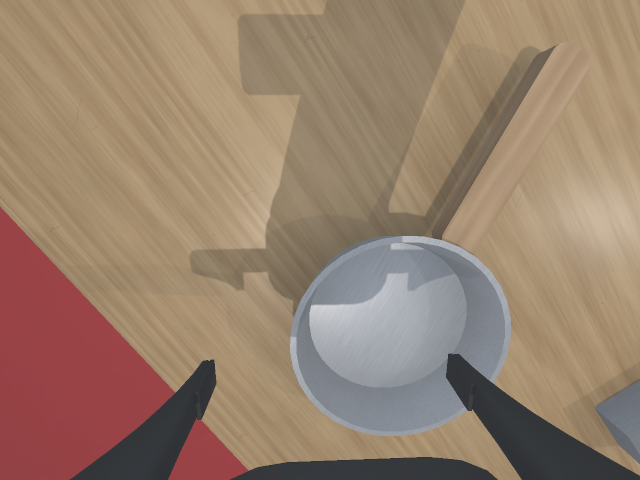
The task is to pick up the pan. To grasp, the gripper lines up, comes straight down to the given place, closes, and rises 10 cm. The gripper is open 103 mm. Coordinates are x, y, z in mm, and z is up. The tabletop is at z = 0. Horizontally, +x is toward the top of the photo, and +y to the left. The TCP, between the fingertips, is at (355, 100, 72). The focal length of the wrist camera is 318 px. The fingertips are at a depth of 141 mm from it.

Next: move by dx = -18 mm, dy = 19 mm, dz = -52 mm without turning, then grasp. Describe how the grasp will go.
It swings in the fingers, since they grip too far from its center of mass.

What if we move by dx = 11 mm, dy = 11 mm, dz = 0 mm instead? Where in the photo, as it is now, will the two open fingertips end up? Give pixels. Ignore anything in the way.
(187, 348) and (424, 343)

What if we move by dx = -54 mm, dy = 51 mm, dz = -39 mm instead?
(155, 410) and (328, 404)
